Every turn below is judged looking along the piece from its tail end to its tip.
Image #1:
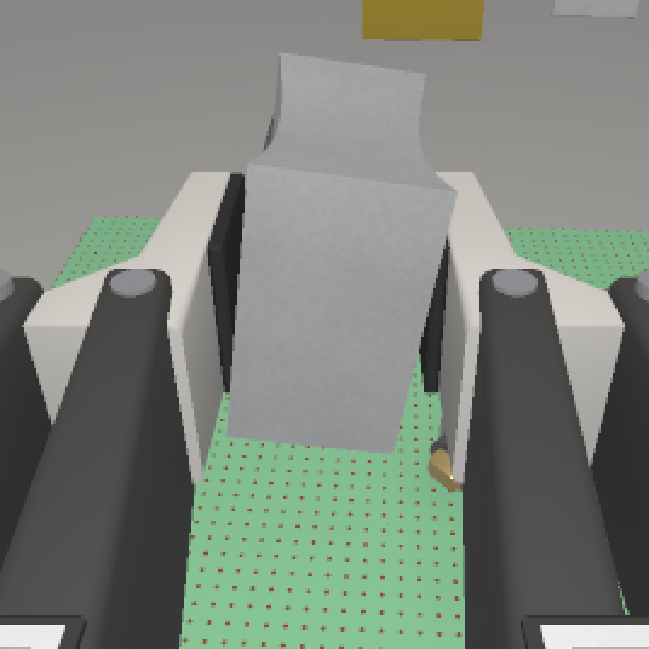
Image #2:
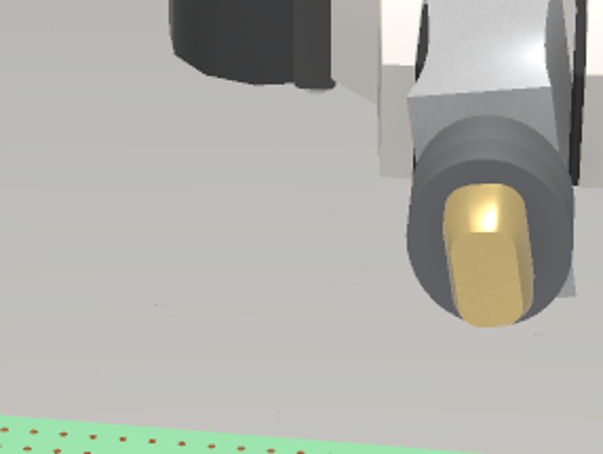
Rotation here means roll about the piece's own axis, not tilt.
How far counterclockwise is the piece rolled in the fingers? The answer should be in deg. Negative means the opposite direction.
-8
